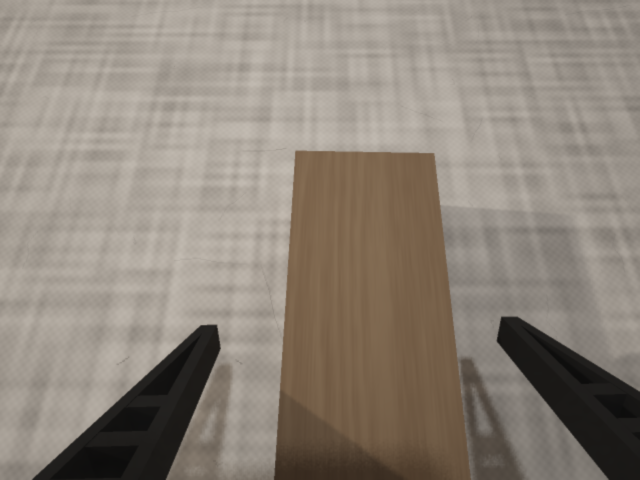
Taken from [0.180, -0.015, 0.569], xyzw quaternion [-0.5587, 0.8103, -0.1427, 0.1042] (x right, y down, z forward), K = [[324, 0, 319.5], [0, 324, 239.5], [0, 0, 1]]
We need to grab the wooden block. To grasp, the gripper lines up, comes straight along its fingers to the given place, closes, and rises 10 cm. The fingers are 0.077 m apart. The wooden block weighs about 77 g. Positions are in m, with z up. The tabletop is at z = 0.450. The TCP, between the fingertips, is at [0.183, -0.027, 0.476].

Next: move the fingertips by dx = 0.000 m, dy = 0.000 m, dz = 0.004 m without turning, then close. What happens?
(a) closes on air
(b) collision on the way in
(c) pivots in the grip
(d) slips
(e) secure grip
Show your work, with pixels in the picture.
Open fingertips: [215, 334] and [506, 326]
Their height above the table: 0.030 m
Way in: clear.
The fingers overlap it by 0.008 m from their tips.
Width at the pads: 0.043 m
Once gripped, the pads press on it head-on.
Weight: about 77 g
Center of mass: [360, 302]
The pads can hold that.
Answer: e
